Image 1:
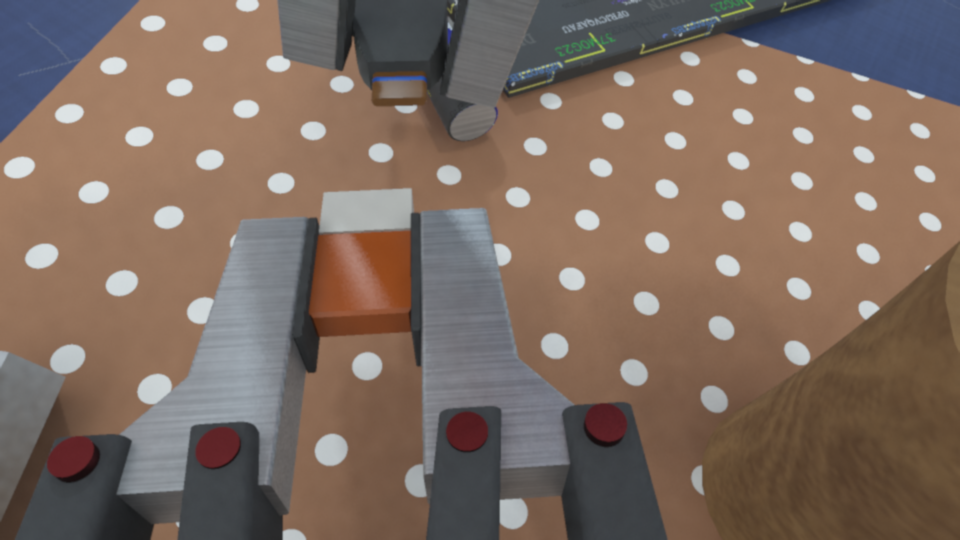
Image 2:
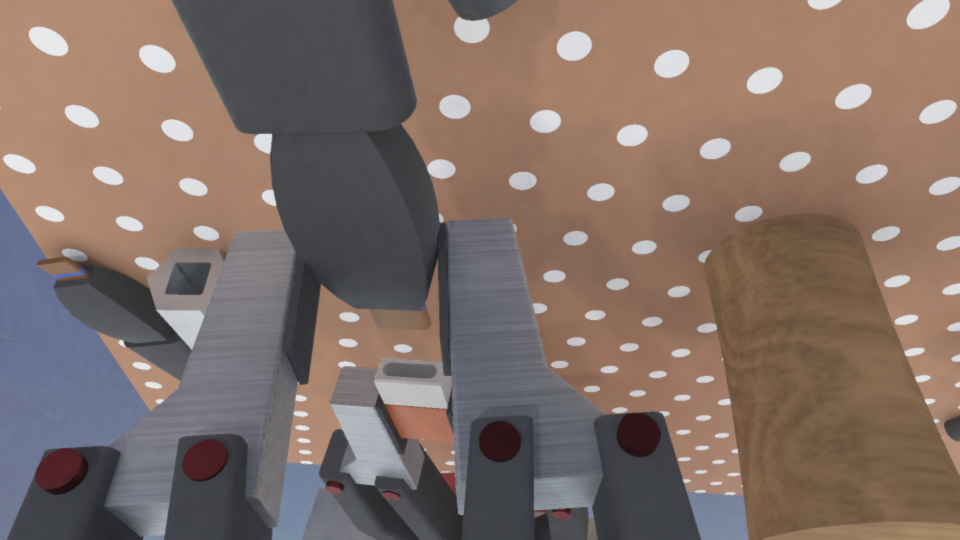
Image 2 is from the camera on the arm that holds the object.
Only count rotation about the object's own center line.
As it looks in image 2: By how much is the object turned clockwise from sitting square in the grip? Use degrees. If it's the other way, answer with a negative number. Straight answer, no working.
12
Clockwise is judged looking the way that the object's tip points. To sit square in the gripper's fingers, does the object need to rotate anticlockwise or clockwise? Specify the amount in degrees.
anticlockwise, 12°
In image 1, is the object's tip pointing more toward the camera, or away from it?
toward
